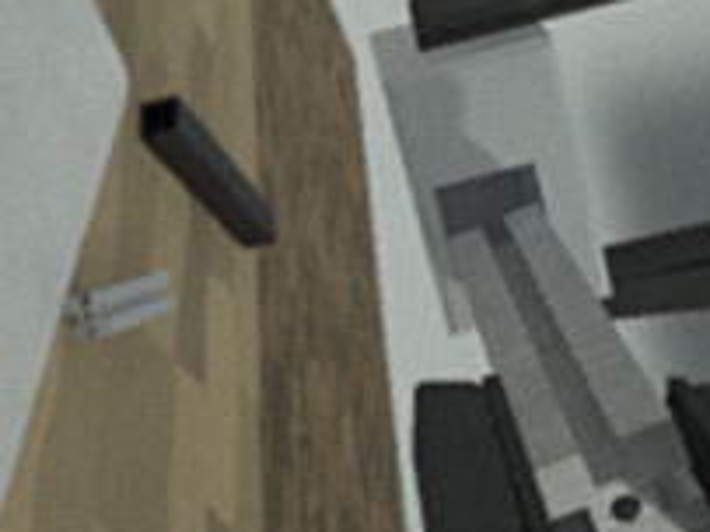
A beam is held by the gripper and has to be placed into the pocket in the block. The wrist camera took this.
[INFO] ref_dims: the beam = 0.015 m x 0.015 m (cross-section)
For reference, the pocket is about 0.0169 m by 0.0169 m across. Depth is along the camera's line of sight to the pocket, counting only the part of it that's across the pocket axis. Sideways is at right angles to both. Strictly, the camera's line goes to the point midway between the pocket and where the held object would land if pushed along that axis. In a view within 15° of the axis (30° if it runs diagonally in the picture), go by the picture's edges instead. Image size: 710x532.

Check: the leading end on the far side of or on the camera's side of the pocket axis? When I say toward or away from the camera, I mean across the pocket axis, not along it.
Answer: Far side

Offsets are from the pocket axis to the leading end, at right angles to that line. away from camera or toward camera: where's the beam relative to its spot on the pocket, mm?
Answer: away from camera, 4 mm

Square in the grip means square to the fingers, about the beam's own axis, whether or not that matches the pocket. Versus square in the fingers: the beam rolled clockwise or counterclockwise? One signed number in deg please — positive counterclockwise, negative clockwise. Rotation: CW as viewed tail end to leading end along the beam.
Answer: +25

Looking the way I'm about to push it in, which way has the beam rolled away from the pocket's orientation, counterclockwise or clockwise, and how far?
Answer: Counterclockwise, 9°.

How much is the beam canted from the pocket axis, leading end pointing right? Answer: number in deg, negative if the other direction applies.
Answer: 0

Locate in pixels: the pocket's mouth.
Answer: (495, 222)

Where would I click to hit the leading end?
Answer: (509, 262)

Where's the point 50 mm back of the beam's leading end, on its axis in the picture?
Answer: (594, 442)

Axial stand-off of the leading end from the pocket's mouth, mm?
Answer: 8 mm

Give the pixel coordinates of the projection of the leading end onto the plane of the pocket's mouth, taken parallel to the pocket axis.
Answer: (500, 242)
